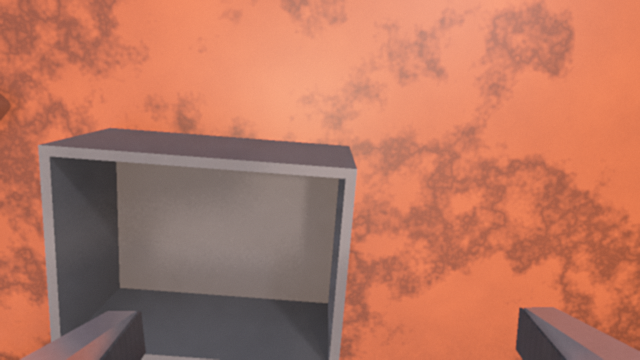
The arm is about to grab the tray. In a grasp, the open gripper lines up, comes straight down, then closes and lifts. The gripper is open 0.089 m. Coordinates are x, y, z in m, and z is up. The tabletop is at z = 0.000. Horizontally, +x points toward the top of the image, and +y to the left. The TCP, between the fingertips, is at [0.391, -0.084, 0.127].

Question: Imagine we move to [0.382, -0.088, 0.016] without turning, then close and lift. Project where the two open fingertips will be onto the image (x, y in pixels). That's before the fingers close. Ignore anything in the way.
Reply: [245, 222] and [429, 219]

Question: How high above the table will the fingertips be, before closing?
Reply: 0.016 m

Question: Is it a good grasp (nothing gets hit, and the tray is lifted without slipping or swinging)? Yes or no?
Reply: Yes

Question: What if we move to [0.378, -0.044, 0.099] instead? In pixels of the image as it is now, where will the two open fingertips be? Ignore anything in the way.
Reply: [56, 317] and [344, 314]

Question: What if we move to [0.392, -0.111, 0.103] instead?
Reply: [268, 282] and [577, 279]
